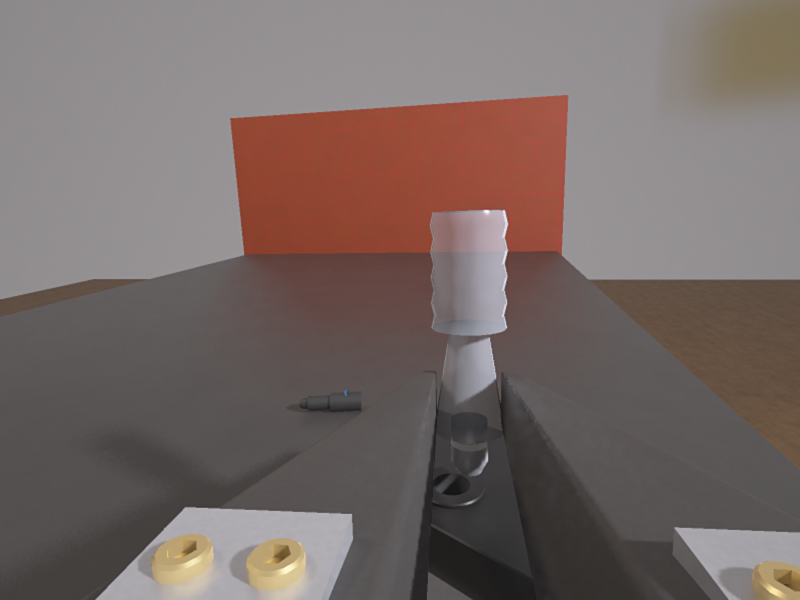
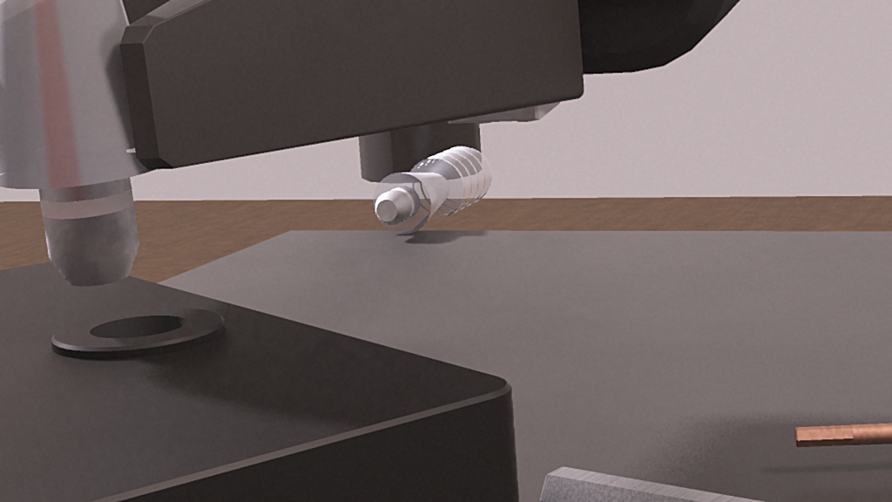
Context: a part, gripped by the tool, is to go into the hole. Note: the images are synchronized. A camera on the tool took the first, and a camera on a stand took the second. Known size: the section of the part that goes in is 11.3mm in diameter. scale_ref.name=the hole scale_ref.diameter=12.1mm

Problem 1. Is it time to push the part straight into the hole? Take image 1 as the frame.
Not yet. Tilt the part's back end 4° closer to the camera, pivoting on its lower end. Move the part 6 mm left and 1 mm farther from the camera. Then push it straight in.
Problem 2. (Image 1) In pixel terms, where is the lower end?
x=469, y=469
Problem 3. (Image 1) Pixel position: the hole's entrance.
x=451, y=483
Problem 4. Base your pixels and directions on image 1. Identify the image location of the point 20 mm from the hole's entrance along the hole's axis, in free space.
x=451, y=427
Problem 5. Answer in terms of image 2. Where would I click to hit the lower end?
x=98, y=278
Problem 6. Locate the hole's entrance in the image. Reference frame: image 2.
x=138, y=326
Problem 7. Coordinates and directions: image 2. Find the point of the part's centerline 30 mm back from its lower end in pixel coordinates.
x=64, y=42
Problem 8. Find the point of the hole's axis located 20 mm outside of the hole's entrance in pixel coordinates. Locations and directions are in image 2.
x=121, y=169
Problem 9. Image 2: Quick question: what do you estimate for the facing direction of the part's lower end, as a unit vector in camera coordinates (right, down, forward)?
[0.09, 0.97, 0.24]
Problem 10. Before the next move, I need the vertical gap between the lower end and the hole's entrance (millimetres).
6 mm
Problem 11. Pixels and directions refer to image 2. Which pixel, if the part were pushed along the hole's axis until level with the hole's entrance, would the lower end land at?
x=103, y=324
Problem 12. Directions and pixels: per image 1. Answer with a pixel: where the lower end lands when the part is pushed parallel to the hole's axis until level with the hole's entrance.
x=469, y=486
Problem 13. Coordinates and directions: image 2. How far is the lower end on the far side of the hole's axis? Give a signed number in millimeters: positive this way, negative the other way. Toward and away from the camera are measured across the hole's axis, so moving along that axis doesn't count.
4
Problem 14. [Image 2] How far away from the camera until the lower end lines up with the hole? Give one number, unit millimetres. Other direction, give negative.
-4
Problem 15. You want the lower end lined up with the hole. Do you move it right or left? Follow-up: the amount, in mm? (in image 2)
right, 4 mm
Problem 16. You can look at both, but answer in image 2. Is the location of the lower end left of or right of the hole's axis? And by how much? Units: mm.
left, 4 mm
